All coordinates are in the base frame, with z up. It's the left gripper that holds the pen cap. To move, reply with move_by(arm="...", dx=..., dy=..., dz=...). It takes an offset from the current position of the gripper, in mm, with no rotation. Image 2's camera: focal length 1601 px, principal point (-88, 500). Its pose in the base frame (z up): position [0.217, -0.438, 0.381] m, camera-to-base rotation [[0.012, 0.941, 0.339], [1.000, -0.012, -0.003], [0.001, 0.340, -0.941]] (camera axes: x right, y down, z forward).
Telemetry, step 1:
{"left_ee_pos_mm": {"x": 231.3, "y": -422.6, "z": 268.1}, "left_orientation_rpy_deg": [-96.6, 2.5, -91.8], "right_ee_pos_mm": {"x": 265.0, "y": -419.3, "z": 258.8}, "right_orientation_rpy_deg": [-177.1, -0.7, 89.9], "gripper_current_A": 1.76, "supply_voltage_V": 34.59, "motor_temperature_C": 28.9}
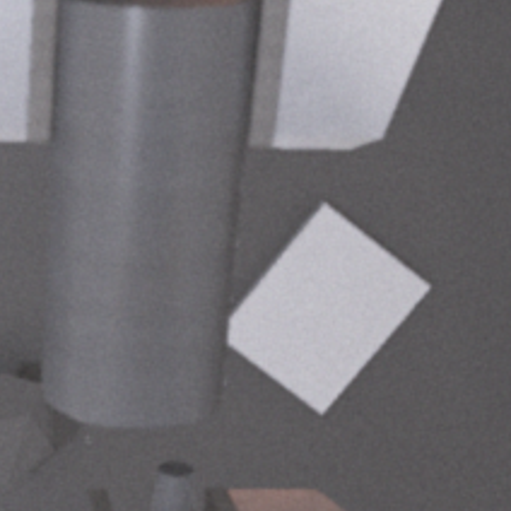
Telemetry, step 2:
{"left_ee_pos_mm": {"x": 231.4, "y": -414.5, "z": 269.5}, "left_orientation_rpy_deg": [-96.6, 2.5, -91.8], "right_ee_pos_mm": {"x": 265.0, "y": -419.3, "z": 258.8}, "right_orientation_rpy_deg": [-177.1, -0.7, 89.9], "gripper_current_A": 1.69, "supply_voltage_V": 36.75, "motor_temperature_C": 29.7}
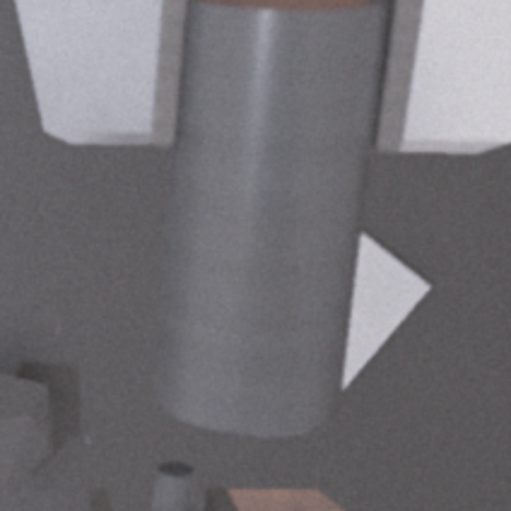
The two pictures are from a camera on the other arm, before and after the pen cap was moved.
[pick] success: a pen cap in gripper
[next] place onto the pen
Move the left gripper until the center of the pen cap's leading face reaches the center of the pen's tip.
move_by(arm="left", dx=5.4, dy=-4.7, dz=-1.0)
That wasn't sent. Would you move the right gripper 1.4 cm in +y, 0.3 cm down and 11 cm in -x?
move_by(arm="right", dx=-110.0, dy=14.0, dz=-3.0)
